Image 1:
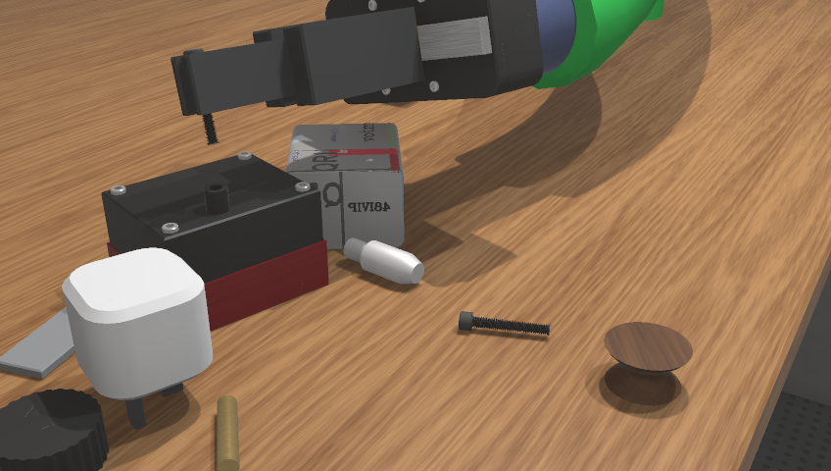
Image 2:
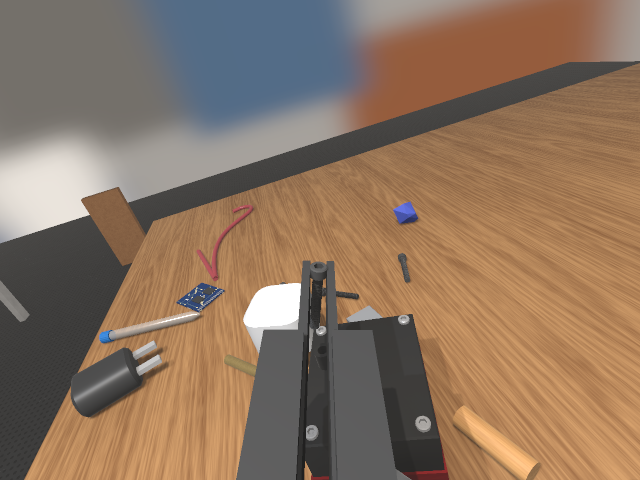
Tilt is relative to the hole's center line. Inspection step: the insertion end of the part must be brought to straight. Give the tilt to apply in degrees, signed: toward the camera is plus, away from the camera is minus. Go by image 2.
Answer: 8.2°
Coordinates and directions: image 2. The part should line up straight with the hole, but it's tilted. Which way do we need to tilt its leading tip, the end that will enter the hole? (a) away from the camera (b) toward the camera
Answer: b
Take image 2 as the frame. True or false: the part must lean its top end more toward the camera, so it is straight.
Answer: False
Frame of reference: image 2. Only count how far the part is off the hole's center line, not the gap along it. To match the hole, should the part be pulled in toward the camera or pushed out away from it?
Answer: Pushed out
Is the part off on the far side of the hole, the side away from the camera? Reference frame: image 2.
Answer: No
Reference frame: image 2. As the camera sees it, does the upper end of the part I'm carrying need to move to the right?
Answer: No
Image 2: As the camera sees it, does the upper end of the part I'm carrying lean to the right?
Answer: Yes
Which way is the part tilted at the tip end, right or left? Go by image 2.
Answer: Left
